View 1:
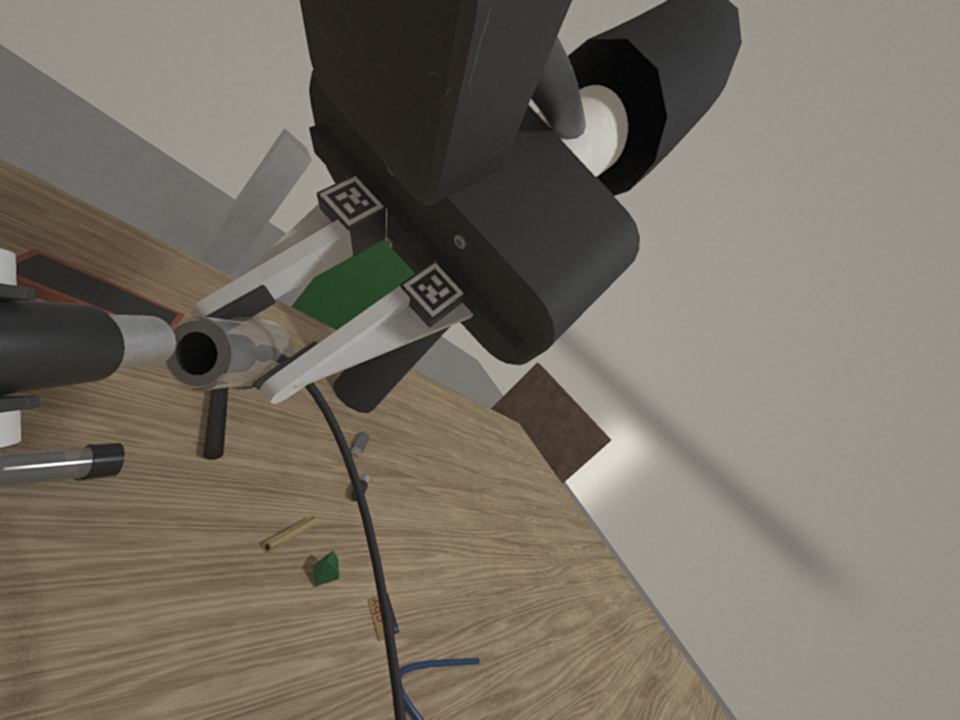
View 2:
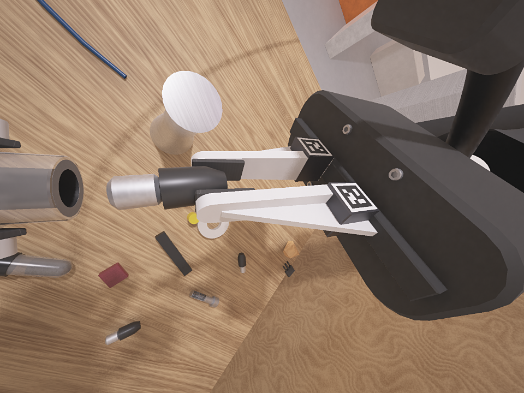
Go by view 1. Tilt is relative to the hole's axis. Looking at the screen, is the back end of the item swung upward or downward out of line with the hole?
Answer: downward
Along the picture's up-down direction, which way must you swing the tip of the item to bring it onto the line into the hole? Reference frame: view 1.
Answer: Downward
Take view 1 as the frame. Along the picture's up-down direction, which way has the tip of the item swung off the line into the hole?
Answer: Upward
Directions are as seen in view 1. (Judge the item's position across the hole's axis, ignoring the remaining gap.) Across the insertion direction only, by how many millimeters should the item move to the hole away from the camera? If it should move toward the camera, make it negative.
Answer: +1 mm
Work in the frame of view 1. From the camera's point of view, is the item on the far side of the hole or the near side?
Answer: The near side
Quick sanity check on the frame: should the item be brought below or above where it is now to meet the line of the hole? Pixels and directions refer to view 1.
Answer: Below
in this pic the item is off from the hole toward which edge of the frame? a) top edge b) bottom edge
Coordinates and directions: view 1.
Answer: a
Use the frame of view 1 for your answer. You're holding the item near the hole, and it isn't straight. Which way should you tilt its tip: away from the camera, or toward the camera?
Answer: toward
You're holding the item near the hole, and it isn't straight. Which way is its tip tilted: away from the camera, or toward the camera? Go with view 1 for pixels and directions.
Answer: away
